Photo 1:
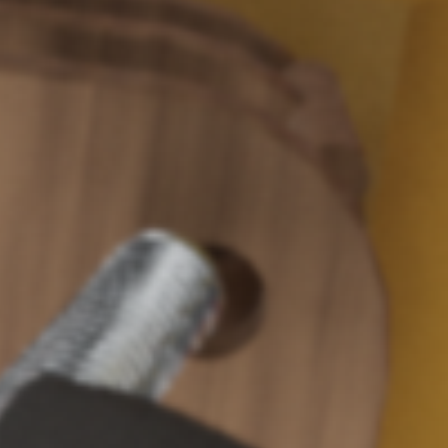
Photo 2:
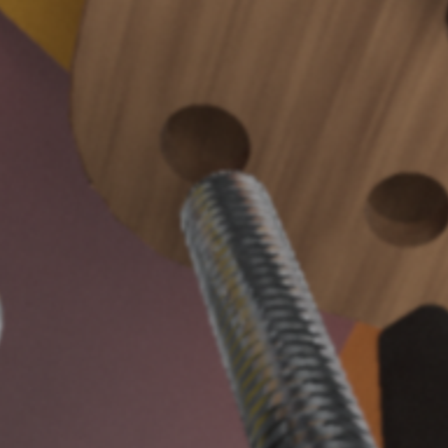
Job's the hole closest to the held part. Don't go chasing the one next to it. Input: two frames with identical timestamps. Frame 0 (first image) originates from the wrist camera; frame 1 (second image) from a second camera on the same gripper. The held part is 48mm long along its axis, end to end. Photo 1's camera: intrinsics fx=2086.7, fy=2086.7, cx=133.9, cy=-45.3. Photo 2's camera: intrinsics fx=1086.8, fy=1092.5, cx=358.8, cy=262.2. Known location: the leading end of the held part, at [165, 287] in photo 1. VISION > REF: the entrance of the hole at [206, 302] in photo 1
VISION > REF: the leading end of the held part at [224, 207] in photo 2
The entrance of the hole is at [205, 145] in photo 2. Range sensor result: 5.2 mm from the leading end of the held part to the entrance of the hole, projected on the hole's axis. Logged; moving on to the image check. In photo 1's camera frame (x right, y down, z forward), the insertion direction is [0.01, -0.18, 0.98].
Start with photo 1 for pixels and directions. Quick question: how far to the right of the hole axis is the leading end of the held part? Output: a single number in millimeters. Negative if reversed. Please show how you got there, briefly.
Tip at [165, 287], hole at [206, 302]
Gap along the axis ≈ 5.2 mm
Pushed straight in, it lands at [165, 261]
Its miss has a component of 39.3 px to the left
Scale that way ≈ 14.99 px/mm
Offset = 39.3 / 14.99 = 2.6 mm
Final answer: -2.6
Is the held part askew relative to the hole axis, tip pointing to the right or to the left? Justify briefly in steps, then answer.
Tip at [165, 287]
10 mm back along its center line: [116, 347]
If it were straight, that would be at [165, 344]
The difference has a component of 49.6 px to the left
At about 16.78 px/mm, that's 49.6 / 16.78 = 3.0 mm
Its tail end leans asin(3.0 / 10) = 17° that way, so its tip points to the right
Final answer: Right
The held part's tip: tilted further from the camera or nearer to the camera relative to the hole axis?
Nearer
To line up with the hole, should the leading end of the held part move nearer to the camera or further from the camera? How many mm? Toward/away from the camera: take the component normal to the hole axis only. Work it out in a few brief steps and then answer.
Photo 1: tip at [165, 287], hole at [206, 302]
Photo 2: tip at [224, 207], hole at [205, 145]
Let g be the gap along the axis, d the offset away from photo 1's camera, and s the offset to the right in photo 1
s ≈ -2.6 mm
In photo 1 it looks -1.0 mm out along the axis: 0.34 g + 0.94 d + 0.03 s = -1.0
In photo 2 it looks 4.7 mm out along the axis: 0.49 g - 0.87 d + 0.12 s = 4.7
Solving: g = 5.2 mm, d = -2.9 mm
Final answer: 2.9 mm further
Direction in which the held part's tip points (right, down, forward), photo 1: [0.31, -0.21, 0.93]
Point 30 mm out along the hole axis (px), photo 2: [147, 356]
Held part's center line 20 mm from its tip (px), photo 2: [275, 348]
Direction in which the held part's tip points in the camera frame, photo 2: [-0.29, -0.55, 0.78]
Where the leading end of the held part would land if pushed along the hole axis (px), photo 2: [230, 178]
